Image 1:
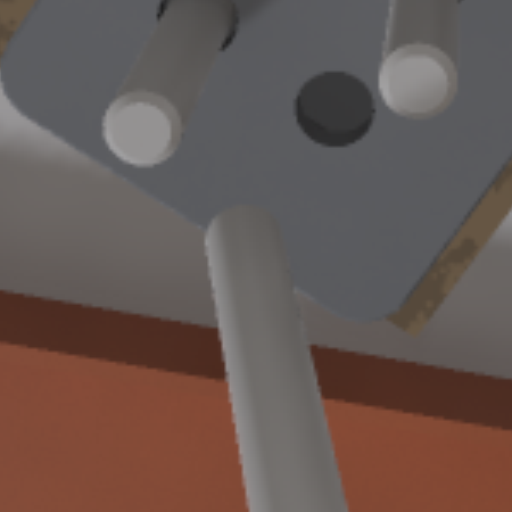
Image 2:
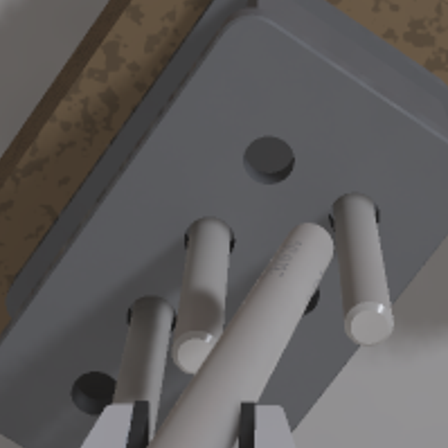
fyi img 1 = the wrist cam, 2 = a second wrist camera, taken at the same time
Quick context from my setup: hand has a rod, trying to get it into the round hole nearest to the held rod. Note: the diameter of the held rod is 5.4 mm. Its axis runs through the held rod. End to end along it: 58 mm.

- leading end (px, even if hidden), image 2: (310, 245)
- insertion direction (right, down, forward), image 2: [-0.02, -0.25, 0.97]
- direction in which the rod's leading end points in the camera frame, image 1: [-0.21, -0.37, 0.90]
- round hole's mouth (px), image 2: (268, 160)
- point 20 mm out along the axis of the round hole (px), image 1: (317, 190)

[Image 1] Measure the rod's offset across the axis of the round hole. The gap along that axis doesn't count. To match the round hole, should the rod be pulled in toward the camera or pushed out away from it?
Pulled in
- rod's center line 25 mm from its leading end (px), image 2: (263, 325)

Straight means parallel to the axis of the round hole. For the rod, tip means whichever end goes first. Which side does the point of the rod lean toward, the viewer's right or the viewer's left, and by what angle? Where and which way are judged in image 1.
The viewer's left, 13°

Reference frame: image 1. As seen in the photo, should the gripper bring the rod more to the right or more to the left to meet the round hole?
It should bring it more to the right.

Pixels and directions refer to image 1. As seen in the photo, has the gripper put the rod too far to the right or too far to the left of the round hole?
It has put it too far to the left.

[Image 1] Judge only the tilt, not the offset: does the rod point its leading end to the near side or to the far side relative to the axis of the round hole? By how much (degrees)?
4° to the near side

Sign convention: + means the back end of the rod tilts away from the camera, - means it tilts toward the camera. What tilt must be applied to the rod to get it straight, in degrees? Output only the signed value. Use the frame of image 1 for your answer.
-4
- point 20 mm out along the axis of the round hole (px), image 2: (267, 224)
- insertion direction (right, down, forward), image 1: [-0.02, -0.25, 0.97]
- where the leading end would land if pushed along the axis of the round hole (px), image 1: (278, 117)
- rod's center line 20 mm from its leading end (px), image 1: (273, 387)
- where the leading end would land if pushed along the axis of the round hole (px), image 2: (305, 155)
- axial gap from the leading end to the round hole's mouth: 27 mm
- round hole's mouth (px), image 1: (334, 109)
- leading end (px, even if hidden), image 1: (243, 234)

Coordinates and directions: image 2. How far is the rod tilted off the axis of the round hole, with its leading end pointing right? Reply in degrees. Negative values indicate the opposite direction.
11

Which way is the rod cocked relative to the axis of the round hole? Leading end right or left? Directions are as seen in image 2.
right
